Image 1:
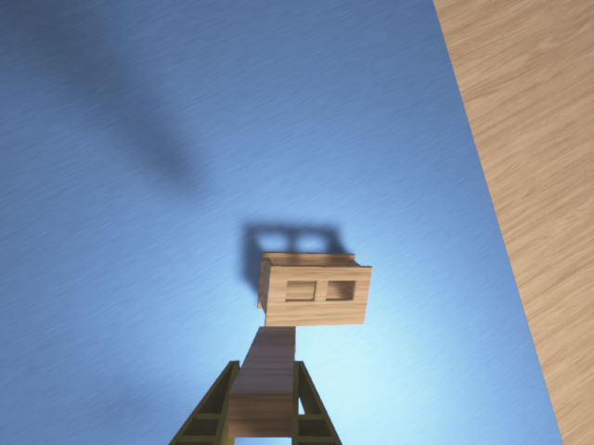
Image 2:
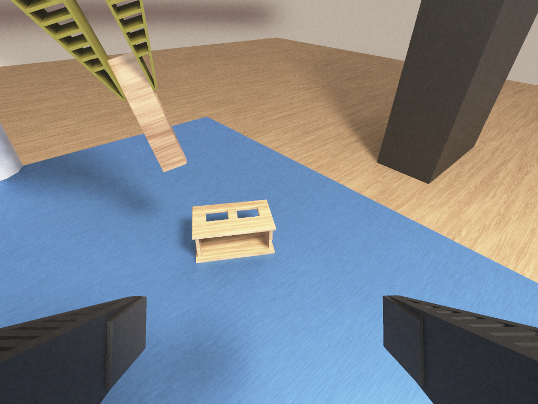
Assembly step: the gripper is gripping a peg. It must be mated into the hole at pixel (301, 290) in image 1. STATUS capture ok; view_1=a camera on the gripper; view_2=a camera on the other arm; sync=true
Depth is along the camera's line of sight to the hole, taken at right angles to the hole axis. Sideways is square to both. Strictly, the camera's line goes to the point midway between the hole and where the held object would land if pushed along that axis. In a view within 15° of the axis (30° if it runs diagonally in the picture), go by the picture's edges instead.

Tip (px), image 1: (277, 338)
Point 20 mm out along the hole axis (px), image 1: (310, 303)
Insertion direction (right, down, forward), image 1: [-0.26, -0.22, 0.94]
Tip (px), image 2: (175, 165)
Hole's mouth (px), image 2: (216, 215)
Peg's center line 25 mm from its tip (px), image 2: (161, 136)
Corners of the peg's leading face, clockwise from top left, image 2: (165, 168), (186, 159), (186, 163), (163, 172)
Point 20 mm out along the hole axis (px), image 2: (215, 197)
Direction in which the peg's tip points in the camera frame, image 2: [0.30, 0.86, 0.42]
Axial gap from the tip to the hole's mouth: 56 mm
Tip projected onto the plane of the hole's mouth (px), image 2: (185, 220)
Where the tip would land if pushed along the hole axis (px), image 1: (259, 295)

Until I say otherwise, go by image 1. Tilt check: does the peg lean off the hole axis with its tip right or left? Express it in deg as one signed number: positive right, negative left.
+6.9

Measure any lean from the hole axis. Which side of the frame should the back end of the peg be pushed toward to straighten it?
Right

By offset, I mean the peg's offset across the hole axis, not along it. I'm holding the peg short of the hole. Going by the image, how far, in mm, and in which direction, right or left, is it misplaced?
25 mm, left

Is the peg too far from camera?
No

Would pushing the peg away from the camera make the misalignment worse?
No

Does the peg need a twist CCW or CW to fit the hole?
It needs a 4.1° twist CW.

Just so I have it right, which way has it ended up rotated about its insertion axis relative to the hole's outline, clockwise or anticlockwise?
Anticlockwise

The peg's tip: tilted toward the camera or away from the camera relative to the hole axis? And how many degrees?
Away, 20.7 deg

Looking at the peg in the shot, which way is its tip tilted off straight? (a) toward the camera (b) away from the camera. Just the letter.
b

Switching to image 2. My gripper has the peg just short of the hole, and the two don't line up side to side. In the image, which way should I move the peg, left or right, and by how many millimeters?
Right, 28 mm

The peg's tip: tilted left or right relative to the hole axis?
Right

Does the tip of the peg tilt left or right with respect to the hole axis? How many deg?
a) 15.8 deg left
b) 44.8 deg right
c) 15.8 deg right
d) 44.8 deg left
c
